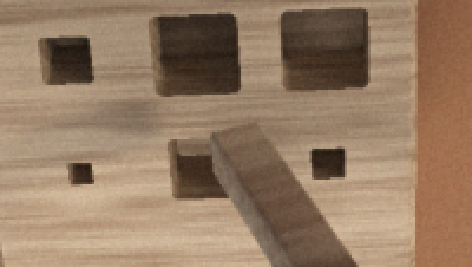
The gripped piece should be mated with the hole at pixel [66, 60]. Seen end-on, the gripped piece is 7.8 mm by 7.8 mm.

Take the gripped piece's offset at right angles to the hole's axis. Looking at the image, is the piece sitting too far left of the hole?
No
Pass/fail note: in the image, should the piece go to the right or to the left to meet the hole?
To the left
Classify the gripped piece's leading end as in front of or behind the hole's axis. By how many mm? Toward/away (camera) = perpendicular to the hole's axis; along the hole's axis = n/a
behind, 2.7 mm
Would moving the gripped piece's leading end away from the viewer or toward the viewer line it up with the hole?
toward
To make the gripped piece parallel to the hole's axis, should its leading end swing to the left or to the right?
right
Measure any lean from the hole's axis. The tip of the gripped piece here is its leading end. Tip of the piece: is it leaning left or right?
Left.
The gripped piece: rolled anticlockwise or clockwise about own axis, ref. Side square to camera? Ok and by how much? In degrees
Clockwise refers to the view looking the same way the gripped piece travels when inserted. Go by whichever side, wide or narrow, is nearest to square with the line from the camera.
clockwise, 23 degrees
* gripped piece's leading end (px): (236, 148)
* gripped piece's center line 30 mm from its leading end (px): (311, 263)
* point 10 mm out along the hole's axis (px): (57, 88)
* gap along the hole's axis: 14.1 mm
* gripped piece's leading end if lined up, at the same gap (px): (53, 100)
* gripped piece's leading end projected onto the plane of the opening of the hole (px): (238, 107)
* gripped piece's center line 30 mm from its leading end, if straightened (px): (231, 254)
